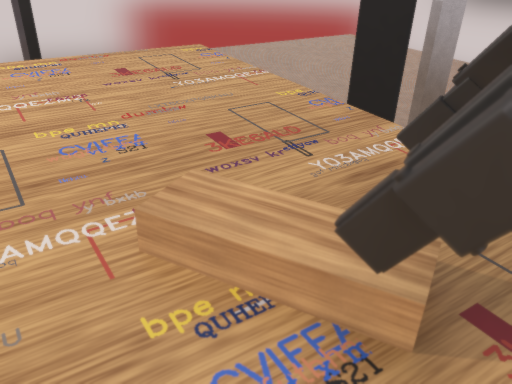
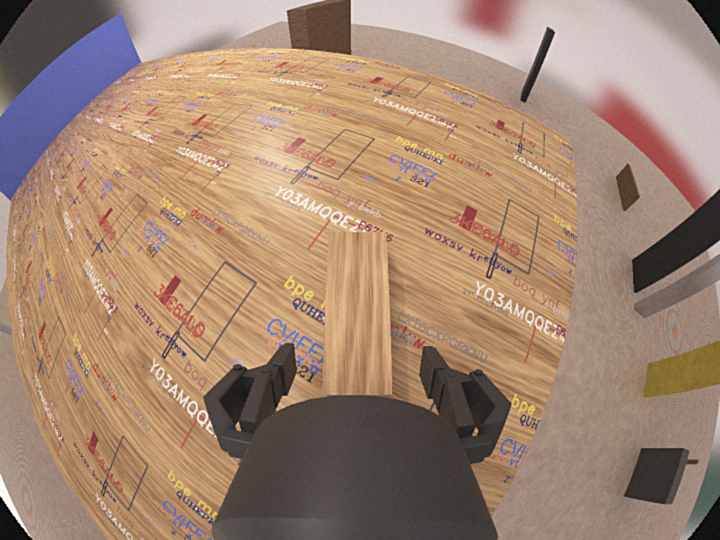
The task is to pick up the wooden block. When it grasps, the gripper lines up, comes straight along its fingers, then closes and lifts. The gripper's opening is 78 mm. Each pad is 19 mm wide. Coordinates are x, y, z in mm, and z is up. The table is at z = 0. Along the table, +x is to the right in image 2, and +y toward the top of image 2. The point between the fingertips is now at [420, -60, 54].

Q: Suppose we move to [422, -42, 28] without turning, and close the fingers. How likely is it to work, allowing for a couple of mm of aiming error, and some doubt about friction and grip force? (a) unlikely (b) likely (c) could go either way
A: c

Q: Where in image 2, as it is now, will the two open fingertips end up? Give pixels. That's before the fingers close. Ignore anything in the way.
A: [307, 337] and [414, 339]

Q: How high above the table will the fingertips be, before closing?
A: 28 mm
